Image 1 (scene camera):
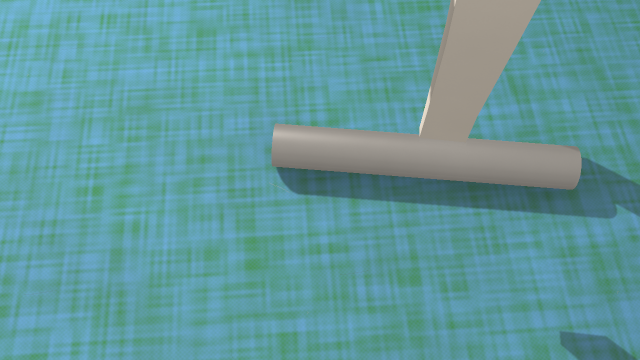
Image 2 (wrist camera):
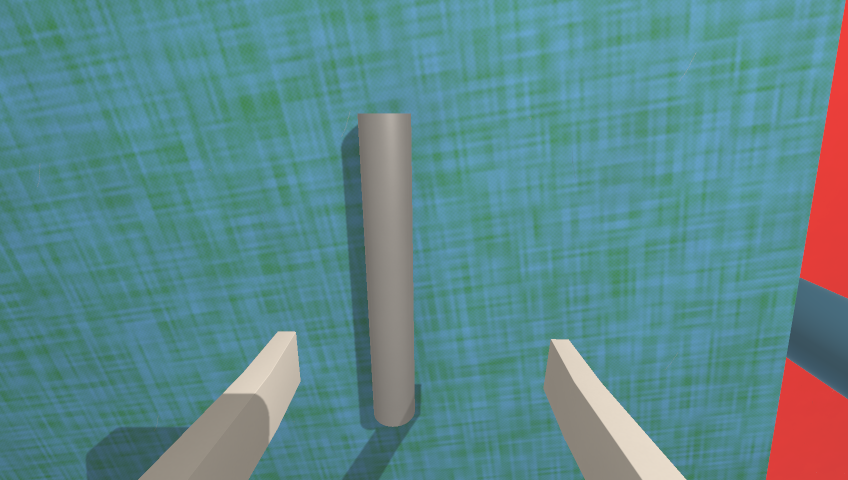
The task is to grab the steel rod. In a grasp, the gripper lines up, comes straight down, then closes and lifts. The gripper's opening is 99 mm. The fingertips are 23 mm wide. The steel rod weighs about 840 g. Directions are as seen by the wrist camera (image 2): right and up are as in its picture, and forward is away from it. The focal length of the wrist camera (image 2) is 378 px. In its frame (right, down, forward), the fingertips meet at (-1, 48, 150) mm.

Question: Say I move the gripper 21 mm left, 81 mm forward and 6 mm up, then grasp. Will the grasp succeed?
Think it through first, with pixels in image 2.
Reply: Open fingertips: (308, 305) and (469, 310)
Their height above the table: 10 mm
Way in: clear.
The fingers overlap it by 17 mm from their tips.
Width at the pads: 27 mm
Once gripped, the pads press on it head-on.
Weight: about 840 g
Center of mass: (390, 281), 19 mm horizontally from the middle of where it's gripped
The pads can hold that.
Answer: Yes.

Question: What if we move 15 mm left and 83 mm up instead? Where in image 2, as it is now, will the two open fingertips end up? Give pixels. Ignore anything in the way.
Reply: (260, 148) and (508, 154)

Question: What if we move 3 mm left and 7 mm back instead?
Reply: (283, 362) and (544, 370)
